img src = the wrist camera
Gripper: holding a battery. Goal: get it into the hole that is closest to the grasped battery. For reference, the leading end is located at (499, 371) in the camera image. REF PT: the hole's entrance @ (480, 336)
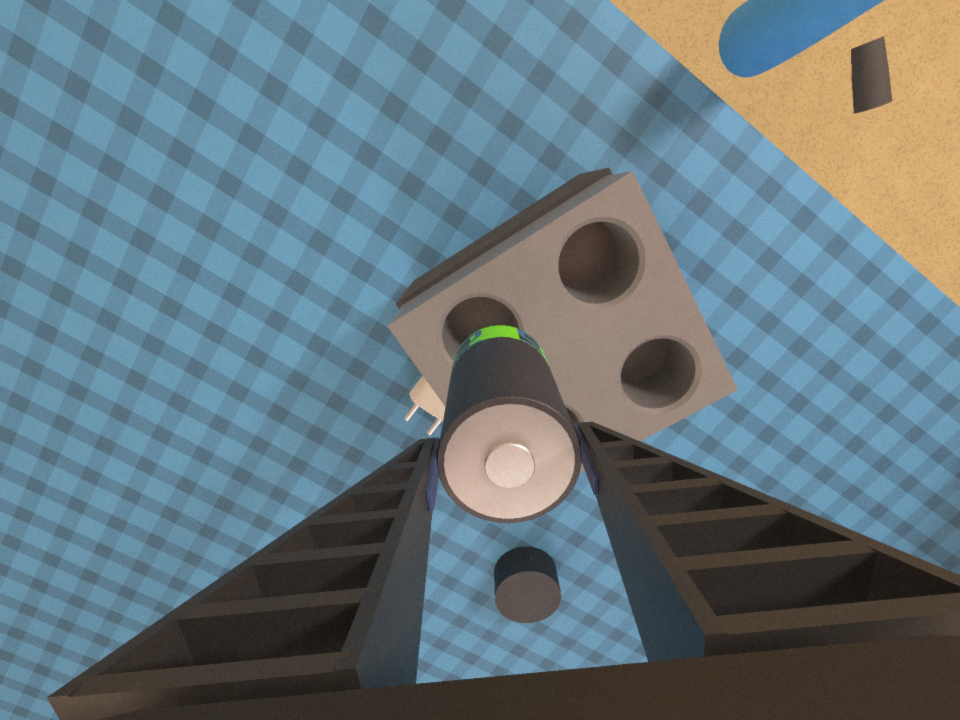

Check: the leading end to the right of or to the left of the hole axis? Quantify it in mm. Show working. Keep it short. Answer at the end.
Leading end at (499, 371), hole at (480, 336)
Gap along the axis ≈ 44.0 mm
Pushed straight in, it lands at (496, 336)
Its miss has a component of 15.2 px to the right
Scale that way ≈ 2.3 px/mm
Offset = 15.2 / 2.3 = 6.6 mm
Answer: right, 6.6 mm
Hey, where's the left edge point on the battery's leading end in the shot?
(452, 373)
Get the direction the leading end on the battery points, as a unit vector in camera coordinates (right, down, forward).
[-0.02, -0.33, 0.94]
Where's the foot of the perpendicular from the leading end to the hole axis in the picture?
(480, 371)
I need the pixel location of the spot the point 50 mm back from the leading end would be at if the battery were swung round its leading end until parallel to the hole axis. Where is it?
(507, 440)
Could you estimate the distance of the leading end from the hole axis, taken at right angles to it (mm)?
6.6 mm
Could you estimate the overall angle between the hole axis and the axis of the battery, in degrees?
0 deg
